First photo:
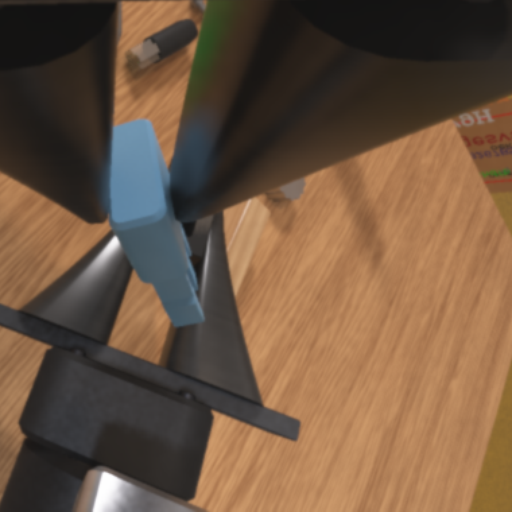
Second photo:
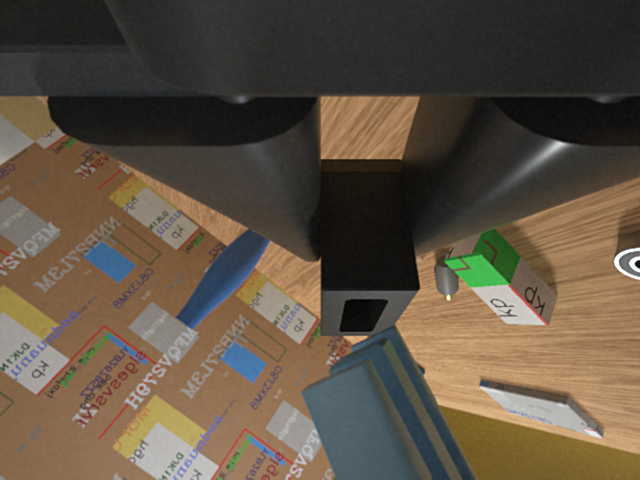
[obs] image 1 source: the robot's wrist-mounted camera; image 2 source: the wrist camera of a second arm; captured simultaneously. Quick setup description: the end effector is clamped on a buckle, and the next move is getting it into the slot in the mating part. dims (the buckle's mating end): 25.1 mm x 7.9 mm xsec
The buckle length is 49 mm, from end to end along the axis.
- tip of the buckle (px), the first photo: (182, 285)
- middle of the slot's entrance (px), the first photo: (189, 196)
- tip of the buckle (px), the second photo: (357, 351)
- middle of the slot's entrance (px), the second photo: (360, 318)
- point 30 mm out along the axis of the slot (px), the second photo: (370, 476)
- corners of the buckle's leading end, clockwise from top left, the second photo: (299, 393), (353, 344), (395, 324), (365, 363)
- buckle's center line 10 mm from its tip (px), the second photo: (394, 426)
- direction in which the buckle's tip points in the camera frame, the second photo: [-0.44, -0.87, 0.22]
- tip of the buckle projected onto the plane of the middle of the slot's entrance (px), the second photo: (353, 260)
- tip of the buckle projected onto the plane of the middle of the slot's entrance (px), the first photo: (174, 291)
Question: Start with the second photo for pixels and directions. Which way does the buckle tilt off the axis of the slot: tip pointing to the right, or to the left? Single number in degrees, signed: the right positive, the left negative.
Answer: -24
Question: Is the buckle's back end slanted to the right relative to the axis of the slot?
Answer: yes
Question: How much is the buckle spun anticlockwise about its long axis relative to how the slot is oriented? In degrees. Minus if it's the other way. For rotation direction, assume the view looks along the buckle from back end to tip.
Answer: 26
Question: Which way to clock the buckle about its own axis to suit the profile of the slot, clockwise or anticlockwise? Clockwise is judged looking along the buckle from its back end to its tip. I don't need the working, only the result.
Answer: clockwise
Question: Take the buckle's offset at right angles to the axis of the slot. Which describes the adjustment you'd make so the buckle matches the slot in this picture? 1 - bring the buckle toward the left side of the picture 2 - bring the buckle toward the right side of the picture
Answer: 2
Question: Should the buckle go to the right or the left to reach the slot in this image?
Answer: The right
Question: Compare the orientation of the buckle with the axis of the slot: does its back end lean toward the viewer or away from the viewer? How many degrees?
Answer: 18 degrees away
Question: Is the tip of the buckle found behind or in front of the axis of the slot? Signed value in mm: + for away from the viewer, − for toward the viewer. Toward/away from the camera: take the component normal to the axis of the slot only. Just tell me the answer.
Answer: -30.7
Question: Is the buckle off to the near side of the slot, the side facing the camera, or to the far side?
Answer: near
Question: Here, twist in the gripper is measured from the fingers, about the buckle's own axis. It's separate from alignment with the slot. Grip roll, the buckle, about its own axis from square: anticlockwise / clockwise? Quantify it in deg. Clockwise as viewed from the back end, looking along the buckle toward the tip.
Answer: 0 degrees
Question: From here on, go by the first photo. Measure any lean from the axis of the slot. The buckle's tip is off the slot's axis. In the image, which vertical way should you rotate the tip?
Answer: Up
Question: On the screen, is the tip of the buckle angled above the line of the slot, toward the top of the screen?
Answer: No
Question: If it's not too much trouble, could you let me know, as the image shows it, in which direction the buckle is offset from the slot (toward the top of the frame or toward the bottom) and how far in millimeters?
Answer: Toward the bottom of the frame, 30.0 mm
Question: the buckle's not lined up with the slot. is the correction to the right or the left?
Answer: to the right
